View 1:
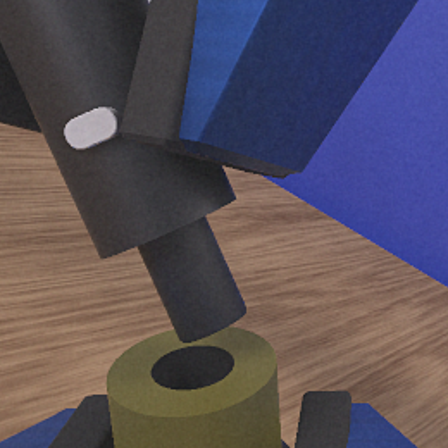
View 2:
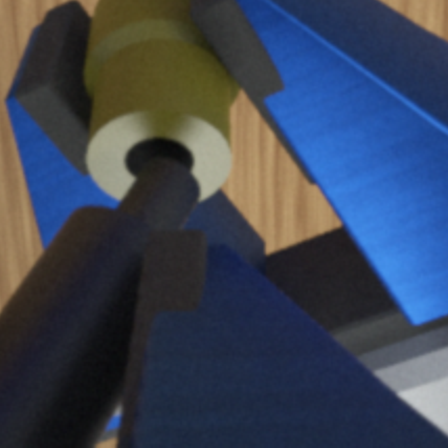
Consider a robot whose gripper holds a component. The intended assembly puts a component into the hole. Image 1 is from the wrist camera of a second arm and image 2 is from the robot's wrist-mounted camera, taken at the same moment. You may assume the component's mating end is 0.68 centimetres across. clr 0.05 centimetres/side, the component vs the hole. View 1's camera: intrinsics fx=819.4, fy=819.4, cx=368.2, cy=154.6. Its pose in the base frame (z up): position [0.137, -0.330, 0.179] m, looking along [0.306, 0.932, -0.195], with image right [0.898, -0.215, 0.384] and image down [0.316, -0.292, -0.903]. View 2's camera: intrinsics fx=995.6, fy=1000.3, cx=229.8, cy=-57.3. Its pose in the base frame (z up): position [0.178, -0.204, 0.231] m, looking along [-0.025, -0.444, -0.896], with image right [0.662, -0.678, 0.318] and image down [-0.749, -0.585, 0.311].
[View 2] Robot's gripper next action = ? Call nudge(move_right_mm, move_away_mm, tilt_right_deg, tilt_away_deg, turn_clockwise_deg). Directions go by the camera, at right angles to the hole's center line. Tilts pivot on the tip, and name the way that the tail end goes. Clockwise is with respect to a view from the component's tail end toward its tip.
nudge(-1.6, 1.7, 26, -2, 0)
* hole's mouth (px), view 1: (193, 366)
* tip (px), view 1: (214, 326)
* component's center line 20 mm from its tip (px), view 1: (125, 130)
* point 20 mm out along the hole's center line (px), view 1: (174, 165)
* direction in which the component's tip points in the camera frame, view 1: [0.40, 0.92, 0.07]
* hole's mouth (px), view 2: (159, 161)
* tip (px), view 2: (173, 180)
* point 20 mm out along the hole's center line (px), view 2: (151, 327)
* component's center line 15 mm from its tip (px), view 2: (99, 294)
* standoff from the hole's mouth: 4.0 mm
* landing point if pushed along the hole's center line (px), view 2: (174, 151)
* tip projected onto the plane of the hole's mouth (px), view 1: (217, 363)
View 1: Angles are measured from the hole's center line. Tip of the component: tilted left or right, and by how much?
Right by 19°
